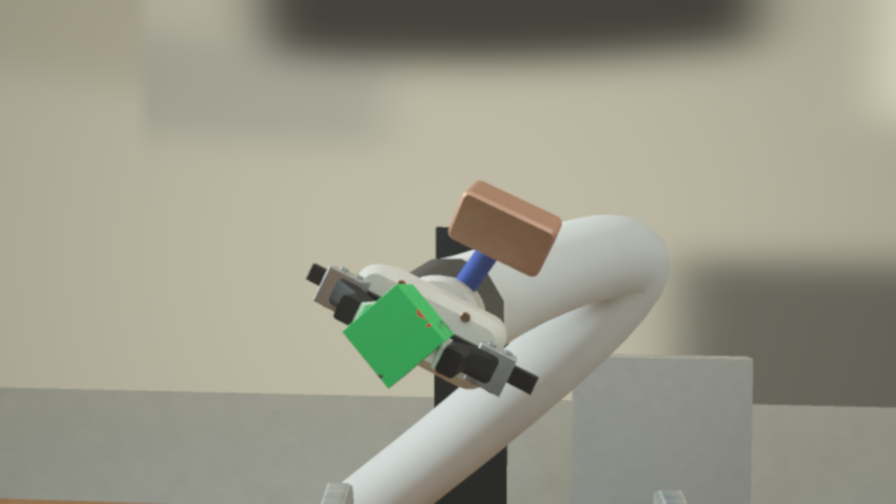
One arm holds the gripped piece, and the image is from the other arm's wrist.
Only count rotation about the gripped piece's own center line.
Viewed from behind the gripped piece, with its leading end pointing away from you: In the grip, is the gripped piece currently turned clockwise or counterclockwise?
counterclockwise
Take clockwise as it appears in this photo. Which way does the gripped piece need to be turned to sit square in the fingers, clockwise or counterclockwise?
counterclockwise
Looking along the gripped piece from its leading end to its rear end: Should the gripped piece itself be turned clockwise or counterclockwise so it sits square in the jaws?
counterclockwise
